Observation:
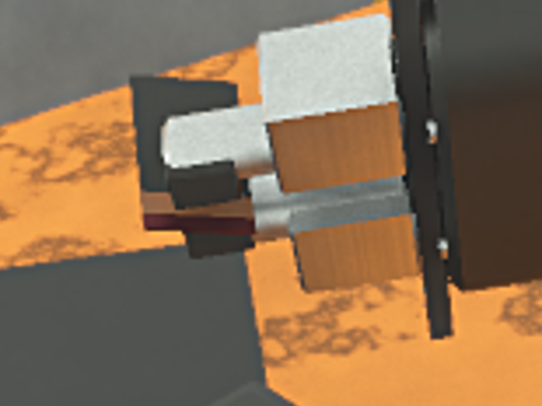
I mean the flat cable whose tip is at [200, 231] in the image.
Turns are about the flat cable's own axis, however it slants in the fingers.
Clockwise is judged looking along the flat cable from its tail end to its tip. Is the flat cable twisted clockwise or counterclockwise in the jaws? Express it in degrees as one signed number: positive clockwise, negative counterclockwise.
-18
